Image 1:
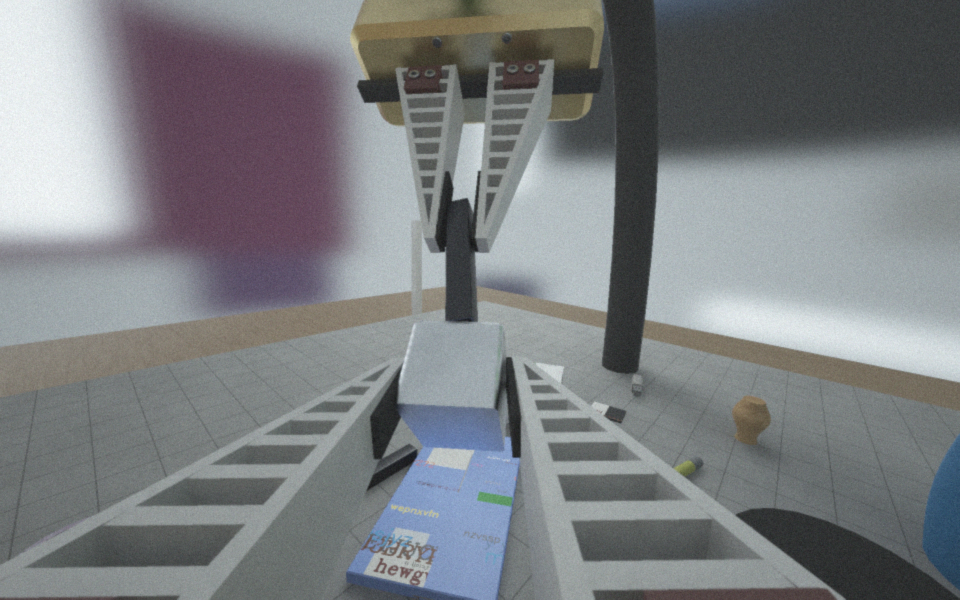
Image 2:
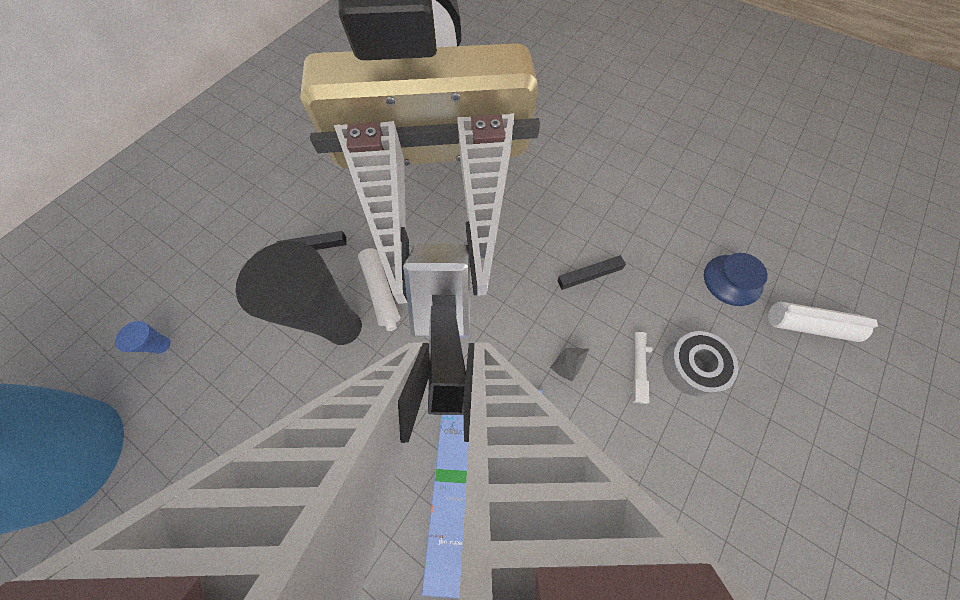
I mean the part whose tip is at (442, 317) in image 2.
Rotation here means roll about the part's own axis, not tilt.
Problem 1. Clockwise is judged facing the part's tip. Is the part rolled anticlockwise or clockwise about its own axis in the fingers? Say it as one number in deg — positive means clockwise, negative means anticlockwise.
-8
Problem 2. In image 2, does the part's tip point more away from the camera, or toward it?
Away
